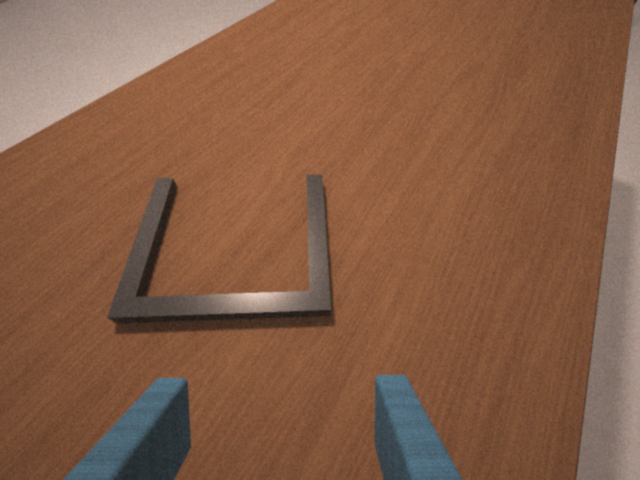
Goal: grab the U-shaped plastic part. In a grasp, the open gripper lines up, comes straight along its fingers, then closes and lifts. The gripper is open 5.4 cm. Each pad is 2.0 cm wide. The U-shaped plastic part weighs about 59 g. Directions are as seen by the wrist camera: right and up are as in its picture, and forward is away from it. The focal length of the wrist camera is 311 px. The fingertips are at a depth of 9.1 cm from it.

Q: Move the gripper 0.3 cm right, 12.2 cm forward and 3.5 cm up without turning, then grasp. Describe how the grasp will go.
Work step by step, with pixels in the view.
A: Open fingertips: (269, 262) and (348, 262)
Their height above the table: 3.1 cm
Way in: clear.
Between the pads: nothing. They close 1.7 cm short of it.
Answer: The fingers miss it, and close on air.

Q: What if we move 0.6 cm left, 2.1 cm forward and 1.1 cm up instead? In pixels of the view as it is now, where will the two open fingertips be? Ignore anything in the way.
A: (197, 352) and (347, 350)

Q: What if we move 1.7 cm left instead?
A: (130, 413) and (315, 410)

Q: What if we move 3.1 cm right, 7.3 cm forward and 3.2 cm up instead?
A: (307, 276) and (409, 275)

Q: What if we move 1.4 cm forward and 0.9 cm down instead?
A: (207, 418) and (367, 415)

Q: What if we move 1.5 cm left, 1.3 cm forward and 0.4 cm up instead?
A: (161, 378) and (322, 376)

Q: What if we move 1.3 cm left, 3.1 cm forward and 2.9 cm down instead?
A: (189, 442) and (327, 440)

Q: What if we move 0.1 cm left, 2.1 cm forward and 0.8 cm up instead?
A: (211, 359) and (361, 357)
